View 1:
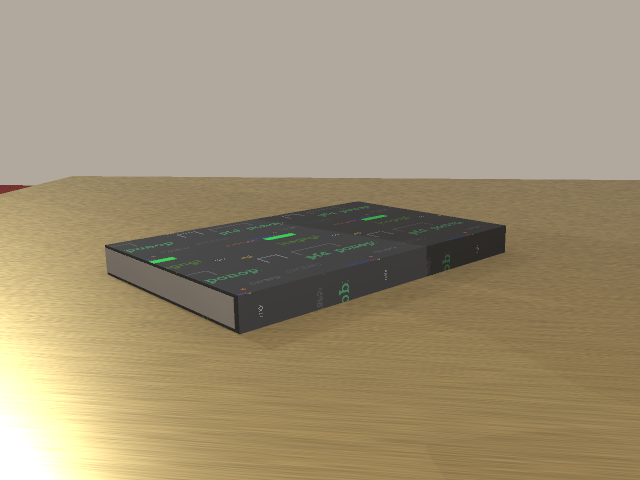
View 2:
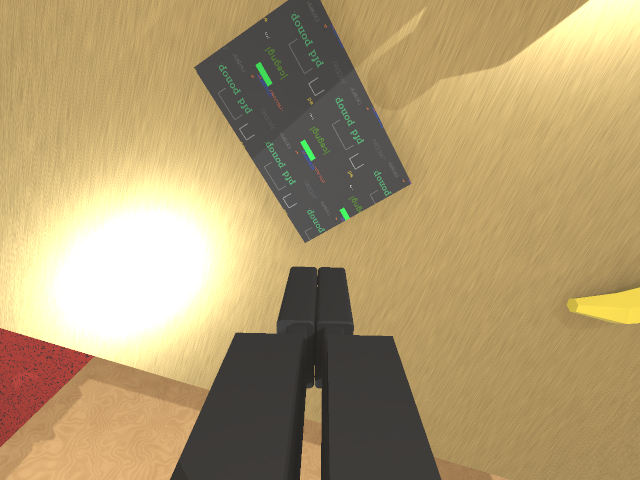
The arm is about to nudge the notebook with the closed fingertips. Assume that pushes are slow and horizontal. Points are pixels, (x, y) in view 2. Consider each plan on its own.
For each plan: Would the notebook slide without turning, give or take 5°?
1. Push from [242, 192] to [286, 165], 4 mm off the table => No.
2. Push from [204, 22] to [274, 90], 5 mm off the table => Yes.
